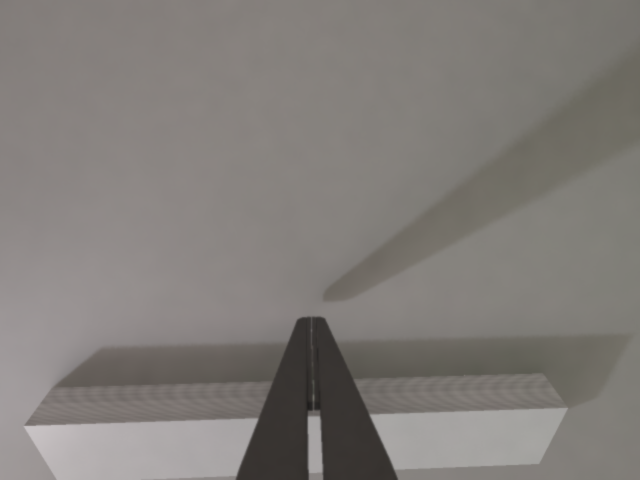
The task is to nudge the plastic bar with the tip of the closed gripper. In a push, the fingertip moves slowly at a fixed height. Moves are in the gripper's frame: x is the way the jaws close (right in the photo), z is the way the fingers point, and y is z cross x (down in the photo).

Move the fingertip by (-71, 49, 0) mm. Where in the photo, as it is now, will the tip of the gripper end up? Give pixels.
(144, 416)

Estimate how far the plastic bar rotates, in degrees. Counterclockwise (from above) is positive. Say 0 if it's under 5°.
8
